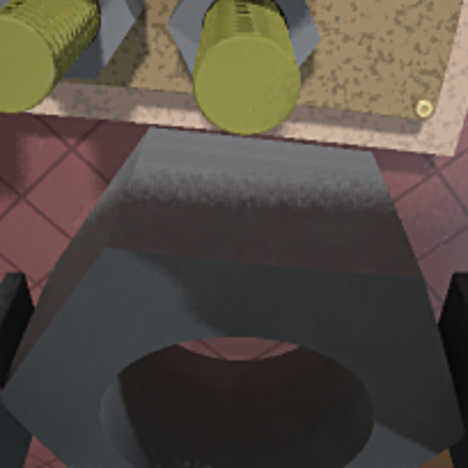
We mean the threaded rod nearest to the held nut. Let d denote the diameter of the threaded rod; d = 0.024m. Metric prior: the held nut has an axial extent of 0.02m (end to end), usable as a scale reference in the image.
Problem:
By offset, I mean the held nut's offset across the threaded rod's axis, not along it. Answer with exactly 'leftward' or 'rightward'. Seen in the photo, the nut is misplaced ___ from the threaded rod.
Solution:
leftward
